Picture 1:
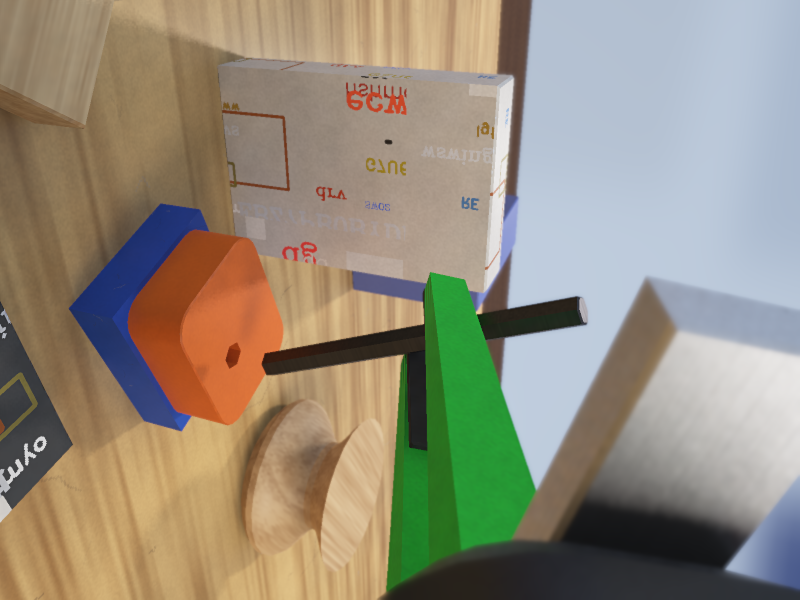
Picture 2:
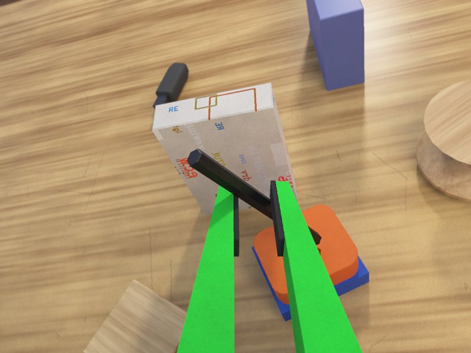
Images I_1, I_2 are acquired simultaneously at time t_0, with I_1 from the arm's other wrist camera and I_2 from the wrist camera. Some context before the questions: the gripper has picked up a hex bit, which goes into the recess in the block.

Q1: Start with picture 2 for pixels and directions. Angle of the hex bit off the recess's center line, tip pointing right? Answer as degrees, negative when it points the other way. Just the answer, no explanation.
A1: 23

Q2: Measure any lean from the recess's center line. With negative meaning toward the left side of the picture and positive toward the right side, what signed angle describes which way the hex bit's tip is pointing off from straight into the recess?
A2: +23°

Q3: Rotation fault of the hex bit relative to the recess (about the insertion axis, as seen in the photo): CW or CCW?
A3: CW

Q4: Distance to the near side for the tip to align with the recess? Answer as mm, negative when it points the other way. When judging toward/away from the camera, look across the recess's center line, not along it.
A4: 1.9

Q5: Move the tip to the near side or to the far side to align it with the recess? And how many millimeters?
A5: near side, 1.9 mm

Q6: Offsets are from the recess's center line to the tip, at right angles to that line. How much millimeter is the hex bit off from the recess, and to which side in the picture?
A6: 2.0 mm to the right
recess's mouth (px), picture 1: (233, 355)
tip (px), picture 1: (268, 364)
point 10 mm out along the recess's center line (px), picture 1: (268, 363)
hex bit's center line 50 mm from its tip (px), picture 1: (449, 333)
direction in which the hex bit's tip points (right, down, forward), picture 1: [-0.84, 0.18, 0.51]
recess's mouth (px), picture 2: (313, 252)
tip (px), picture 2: (315, 239)
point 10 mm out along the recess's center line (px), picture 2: (311, 243)
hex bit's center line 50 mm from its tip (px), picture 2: (247, 193)
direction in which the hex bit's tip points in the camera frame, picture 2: [0.61, 0.43, 0.66]
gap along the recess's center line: 8.6 mm
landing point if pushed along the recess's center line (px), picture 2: (317, 247)
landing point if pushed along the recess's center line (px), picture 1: (238, 357)

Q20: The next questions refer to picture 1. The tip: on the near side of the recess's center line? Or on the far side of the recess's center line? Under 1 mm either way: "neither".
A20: far side

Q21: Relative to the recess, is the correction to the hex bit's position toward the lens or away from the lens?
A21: Toward the lens
